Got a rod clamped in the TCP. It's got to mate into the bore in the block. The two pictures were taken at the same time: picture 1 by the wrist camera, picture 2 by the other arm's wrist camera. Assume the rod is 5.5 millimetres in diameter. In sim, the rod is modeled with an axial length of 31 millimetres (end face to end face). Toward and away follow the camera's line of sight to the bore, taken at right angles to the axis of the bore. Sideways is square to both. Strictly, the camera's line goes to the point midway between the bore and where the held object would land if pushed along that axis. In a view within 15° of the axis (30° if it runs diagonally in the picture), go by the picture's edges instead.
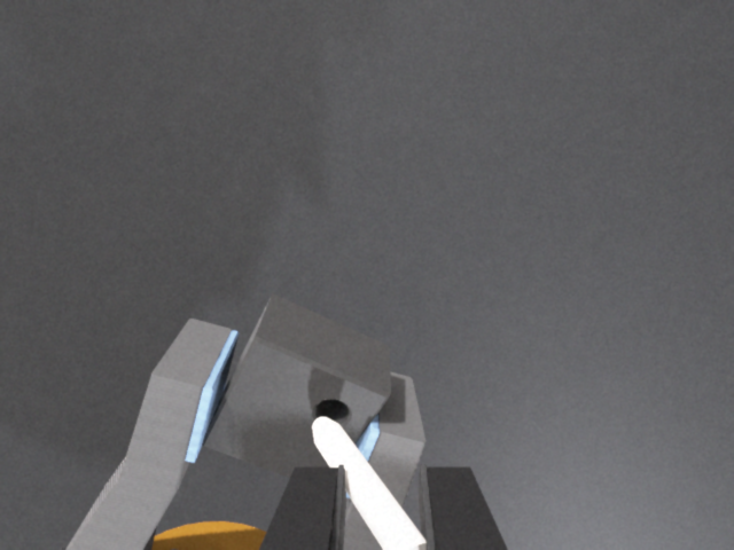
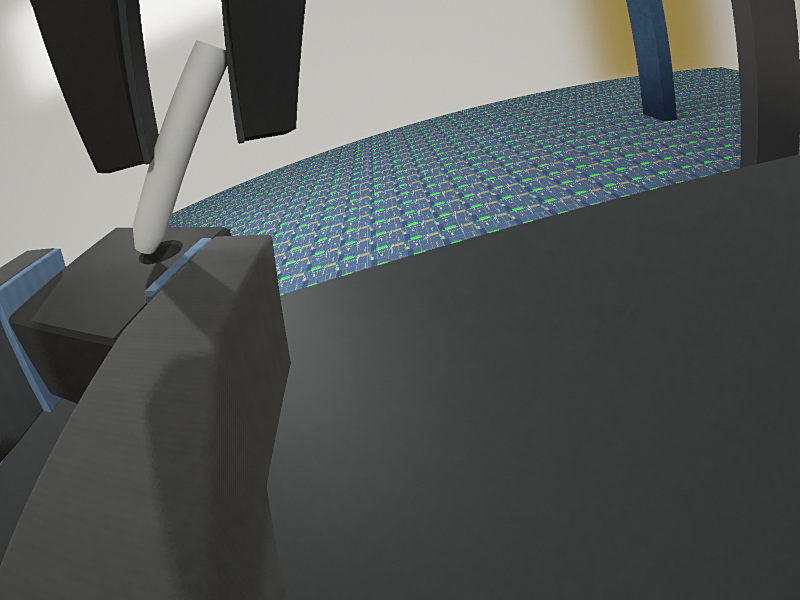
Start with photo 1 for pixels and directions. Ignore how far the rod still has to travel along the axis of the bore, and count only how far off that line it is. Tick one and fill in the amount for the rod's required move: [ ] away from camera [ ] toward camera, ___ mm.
Toward camera, 1.3 mm
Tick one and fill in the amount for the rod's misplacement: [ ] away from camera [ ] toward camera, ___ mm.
Away from camera, 1.3 mm
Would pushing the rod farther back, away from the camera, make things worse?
Yes
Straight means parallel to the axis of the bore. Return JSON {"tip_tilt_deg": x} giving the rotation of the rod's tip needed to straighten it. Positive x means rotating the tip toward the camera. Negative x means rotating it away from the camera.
{"tip_tilt_deg": 7}
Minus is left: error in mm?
-1.8 mm
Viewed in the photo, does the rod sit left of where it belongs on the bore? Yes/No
Yes
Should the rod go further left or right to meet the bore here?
right
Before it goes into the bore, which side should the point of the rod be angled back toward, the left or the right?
It should be angled back toward the right.
